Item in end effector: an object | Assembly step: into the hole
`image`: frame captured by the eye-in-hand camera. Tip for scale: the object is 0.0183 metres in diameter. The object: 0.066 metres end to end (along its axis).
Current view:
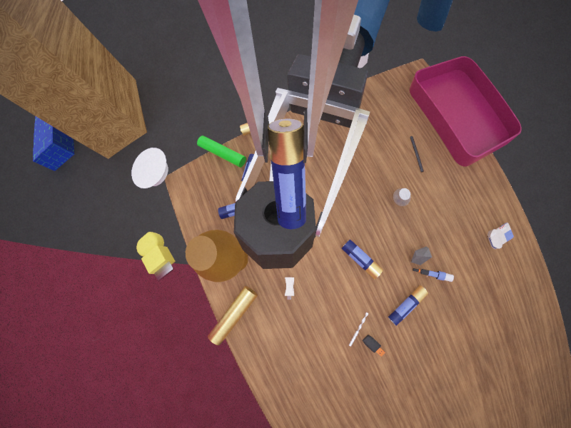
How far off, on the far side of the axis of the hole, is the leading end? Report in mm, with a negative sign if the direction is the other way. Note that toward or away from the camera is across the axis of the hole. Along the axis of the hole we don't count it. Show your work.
Leading end at (292,219), hole at (277,211)
Gap along the axis ≈ 21.3 mm
Pushed straight in, it lands at (292,231)
Its miss has a component of 21.3 px toward the camera
Scale that way ≈ 1.27 px/mm
Offset = 21.3 / 1.27 = 16.8 mm
So: -16.8
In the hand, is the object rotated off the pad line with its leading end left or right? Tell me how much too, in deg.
right, 3°
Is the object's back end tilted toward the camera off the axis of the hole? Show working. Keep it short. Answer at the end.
If it were straight, the object would be seen about 24° from end-on
It's seen about 48° from end-on
Its back end leans 48 - 24 = 24° away from the camera, so its leading end points toward the camera
So: no
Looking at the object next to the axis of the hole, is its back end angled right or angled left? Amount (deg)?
left, 2°
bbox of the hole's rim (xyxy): [264, 199, 290, 223]
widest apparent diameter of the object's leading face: 28 px
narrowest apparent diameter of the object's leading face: 19 px
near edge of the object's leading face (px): (292,229)
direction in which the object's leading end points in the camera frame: [0.07, 0.75, 0.66]
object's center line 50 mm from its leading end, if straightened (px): (292,177)
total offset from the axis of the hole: 19.4 mm
